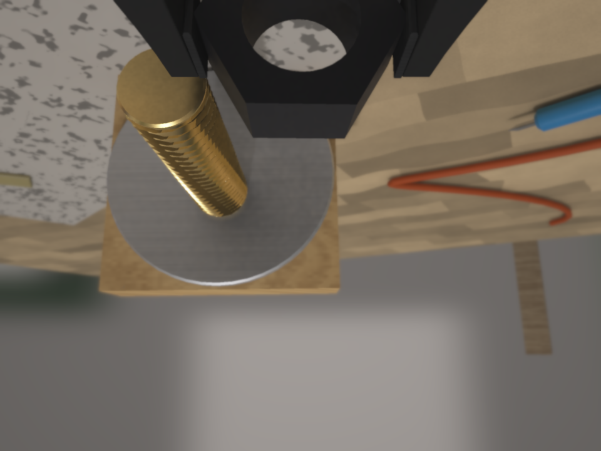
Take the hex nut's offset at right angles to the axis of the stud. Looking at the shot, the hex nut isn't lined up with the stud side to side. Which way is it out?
Right

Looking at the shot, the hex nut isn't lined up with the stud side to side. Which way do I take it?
Left

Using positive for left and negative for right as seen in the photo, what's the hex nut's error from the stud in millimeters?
-29.0 mm

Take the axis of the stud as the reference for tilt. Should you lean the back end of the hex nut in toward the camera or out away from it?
away
